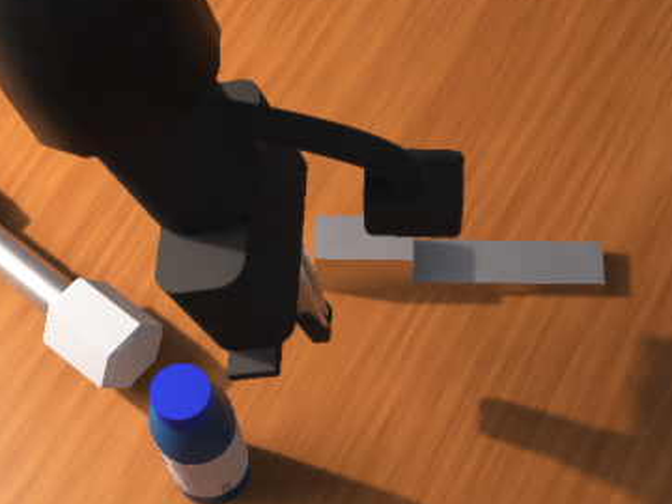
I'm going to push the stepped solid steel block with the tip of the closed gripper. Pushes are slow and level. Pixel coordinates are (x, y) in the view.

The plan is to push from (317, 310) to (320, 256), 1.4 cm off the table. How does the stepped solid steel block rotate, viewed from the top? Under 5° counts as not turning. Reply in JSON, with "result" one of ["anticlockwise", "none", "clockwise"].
{"result": "clockwise"}
